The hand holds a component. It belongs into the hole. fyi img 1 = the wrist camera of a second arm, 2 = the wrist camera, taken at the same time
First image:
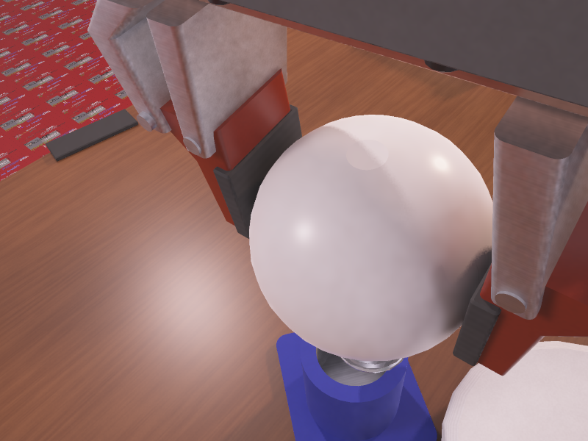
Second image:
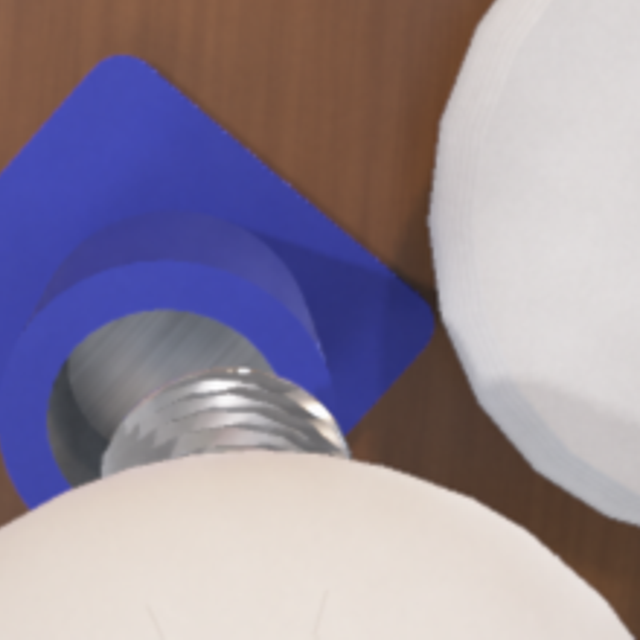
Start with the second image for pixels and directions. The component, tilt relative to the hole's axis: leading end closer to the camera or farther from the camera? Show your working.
If it were straight, the component would be seen about 20° from end-on
It's seen about 27° from end-on
Its rear end leans 27 - 20 = 7° farther from the camera, so its leading end points closer to the camera
Answer: Closer
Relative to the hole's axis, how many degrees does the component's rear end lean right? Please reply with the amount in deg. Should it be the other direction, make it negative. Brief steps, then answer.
Leading end at [227, 473]
20 mm back along its center line: [234, 570]
If it were straight, that would be at [231, 546]
The difference has a component of 4.2 px right
At about 11.2 px/mm, that's 4.2 / 11.2 = 0.4 mm
Its rear end leans asin(0.4 / 20) = 1° that way, so its leading end points left
Answer: 1
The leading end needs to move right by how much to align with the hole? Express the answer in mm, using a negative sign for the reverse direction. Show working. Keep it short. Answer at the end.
Leading end at [227, 473], hole at [166, 424]
Gap along the axis ≈ 16.5 mm
Pushed straight in, it lands at [224, 426]
Its miss has a component of 58.0 px right
Scale that way ≈ 8.76 px/mm
Offset = 58.0 / 8.76 = 6.6 mm
Answer: -6.6
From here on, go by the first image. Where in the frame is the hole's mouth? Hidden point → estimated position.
[353, 349]
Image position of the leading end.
[371, 336]
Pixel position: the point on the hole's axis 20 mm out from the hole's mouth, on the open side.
[354, 320]
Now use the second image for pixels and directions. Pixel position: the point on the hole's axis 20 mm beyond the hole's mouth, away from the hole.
[161, 482]
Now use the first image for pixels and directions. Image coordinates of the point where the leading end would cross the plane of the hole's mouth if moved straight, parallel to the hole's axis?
[368, 359]
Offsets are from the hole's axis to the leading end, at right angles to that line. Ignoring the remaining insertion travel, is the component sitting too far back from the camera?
No.
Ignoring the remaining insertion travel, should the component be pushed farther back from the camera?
Yes.
